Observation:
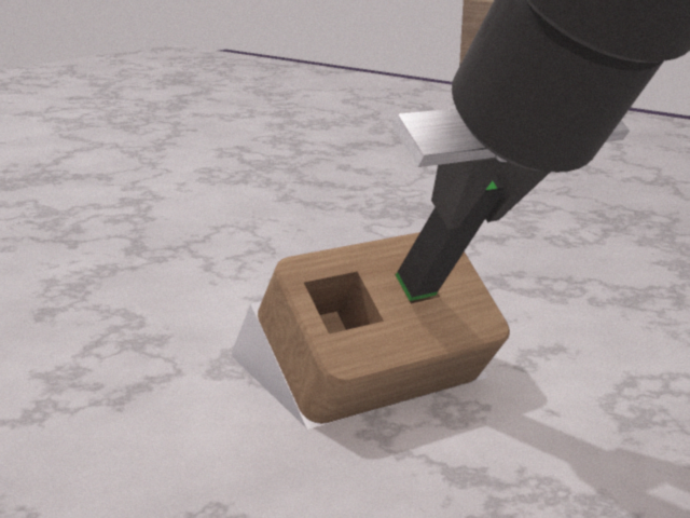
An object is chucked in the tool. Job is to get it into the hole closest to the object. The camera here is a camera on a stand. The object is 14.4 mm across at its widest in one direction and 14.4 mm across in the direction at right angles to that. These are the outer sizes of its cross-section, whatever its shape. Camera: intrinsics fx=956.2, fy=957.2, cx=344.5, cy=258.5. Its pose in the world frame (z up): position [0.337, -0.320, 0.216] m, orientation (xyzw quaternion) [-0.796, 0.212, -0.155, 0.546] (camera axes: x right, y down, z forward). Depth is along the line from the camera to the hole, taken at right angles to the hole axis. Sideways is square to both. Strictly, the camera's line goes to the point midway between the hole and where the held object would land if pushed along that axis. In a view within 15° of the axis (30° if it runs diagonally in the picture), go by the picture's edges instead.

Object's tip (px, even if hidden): (414, 286)
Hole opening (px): (417, 285)
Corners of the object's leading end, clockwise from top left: (396, 277), (420, 272), (433, 295), (409, 300)
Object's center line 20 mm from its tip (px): (431, 259)
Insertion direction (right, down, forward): [-0.29, 0.60, 0.74]
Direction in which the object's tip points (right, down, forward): [-0.31, 0.61, 0.73]
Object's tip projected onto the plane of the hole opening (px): (412, 291)
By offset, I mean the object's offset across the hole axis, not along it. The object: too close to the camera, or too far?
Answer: Too close
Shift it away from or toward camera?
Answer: Away
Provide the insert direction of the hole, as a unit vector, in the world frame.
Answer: [0.00, 0.56, -0.83]
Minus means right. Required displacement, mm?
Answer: -1 mm
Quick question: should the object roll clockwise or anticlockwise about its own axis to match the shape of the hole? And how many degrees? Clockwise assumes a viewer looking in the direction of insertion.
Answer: 0°
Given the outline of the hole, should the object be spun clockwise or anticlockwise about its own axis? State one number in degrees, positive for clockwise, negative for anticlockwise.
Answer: 0
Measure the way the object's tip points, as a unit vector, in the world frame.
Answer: [-0.02, 0.55, -0.83]
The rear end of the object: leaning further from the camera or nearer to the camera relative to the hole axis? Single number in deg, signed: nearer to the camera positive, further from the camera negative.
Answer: -1
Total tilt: 1°
